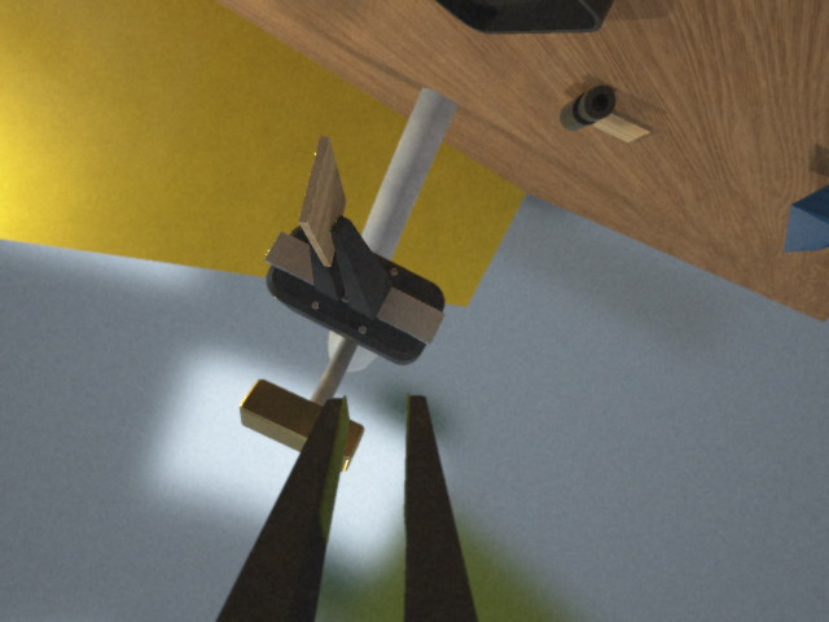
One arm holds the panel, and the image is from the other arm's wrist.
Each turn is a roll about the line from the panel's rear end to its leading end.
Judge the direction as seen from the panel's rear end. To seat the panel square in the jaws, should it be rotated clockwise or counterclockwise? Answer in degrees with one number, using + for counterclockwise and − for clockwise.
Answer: +16
